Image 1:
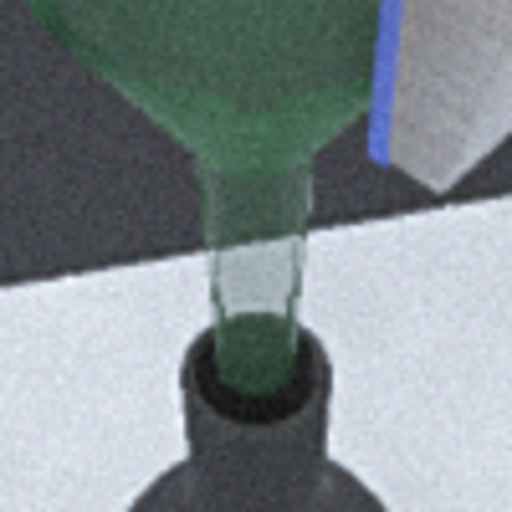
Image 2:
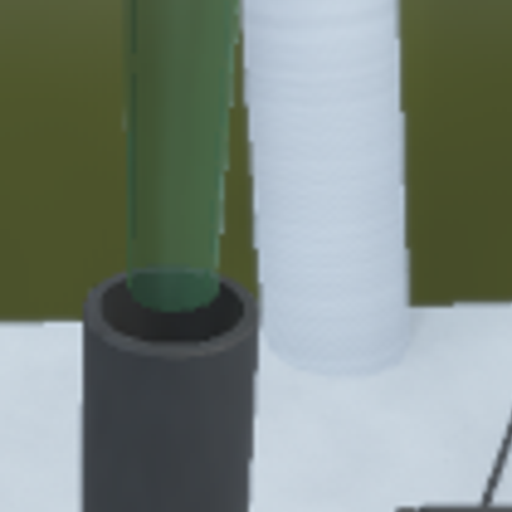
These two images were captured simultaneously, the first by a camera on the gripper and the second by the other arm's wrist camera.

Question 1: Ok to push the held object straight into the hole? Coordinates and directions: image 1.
Yes. It's lined up and straight, so guide it straight in.
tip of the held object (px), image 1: [256, 362]
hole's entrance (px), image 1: [256, 371]
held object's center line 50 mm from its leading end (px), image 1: [254, 43]
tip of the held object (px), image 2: [172, 288]
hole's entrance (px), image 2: [171, 306]
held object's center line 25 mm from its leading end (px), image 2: [179, 61]
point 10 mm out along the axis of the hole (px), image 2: [174, 219]
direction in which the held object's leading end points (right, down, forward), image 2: [-0.04, 0.92, 0.38]
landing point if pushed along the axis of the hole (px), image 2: [171, 306]
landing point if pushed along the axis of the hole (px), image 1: [256, 371]
